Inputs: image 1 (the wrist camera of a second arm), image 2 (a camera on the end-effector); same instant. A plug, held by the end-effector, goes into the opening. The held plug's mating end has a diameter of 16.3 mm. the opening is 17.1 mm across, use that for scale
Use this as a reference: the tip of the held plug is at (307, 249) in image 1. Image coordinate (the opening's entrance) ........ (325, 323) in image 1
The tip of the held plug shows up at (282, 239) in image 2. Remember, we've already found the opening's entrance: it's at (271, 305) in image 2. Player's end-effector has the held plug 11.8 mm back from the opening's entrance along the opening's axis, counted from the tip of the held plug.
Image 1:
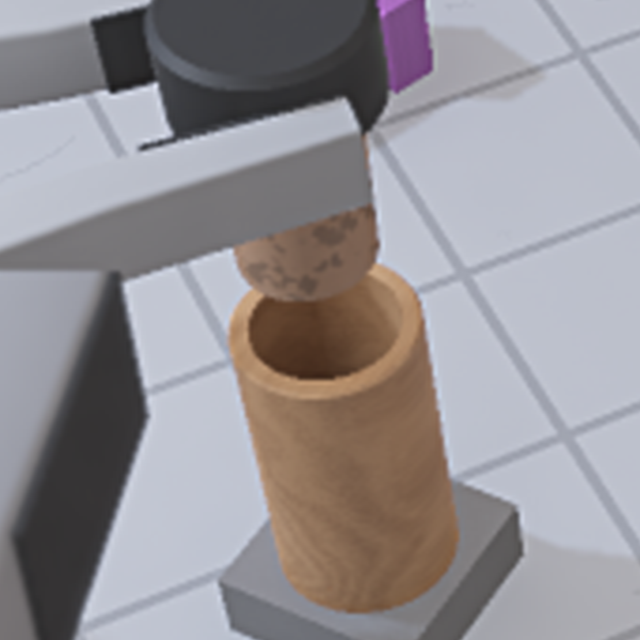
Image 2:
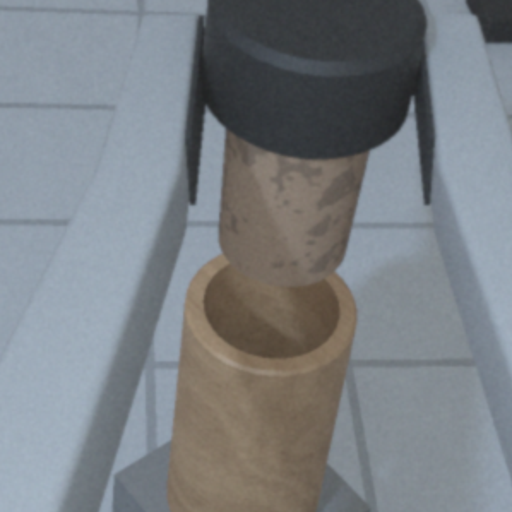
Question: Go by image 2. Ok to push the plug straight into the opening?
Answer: Yes. It's lined up and straight, so slide it straight in.
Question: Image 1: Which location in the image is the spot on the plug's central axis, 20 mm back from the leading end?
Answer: (281, 112)
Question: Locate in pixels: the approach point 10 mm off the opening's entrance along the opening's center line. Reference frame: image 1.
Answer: (312, 260)
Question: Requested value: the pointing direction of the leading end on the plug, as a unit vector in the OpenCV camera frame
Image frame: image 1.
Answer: [-0.02, 0.66, 0.75]
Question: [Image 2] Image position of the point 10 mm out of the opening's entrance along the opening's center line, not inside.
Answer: (280, 248)
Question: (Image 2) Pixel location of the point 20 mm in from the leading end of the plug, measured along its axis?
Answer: (302, 108)
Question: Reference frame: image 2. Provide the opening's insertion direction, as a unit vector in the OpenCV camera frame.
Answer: [-0.12, 0.78, 0.61]
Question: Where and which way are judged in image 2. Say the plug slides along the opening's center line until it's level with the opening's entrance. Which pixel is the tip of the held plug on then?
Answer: (272, 306)
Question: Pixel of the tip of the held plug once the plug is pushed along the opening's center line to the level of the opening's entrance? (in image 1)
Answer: (322, 324)
